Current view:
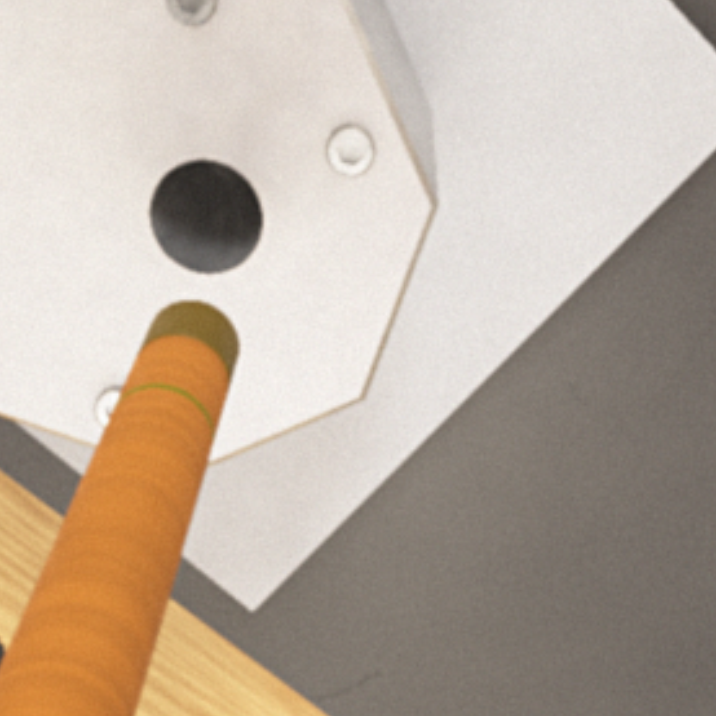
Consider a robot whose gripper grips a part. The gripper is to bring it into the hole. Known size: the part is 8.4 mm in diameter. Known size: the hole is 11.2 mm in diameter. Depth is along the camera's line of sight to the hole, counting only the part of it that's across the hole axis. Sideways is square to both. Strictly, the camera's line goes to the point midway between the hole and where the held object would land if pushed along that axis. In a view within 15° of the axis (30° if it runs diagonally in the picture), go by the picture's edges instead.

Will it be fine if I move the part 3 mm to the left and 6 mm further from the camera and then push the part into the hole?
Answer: Not yet. That move goes the wrong way. Swing the part's tail end 3° nearer to the camera, pivoting on its leading end. Shift the part 3 mm to the left and 6 mm nearer to the camera. Then guide it straight in.
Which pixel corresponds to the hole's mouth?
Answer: [206, 218]
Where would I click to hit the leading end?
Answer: [194, 340]
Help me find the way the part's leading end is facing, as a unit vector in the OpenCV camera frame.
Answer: [0.00, -0.53, 0.85]
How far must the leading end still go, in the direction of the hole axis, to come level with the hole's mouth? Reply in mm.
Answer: Unclear when looking along the axis: about 6 to 24 mm. A side view would help.
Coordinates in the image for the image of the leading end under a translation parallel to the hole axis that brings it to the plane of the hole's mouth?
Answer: [216, 283]
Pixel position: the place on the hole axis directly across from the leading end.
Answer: [183, 269]
